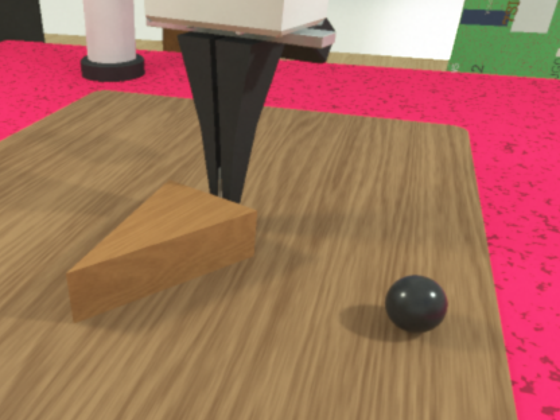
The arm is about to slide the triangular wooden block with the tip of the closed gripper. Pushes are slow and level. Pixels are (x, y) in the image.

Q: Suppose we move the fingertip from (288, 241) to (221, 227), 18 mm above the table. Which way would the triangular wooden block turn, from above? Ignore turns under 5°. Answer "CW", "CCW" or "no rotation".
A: CCW
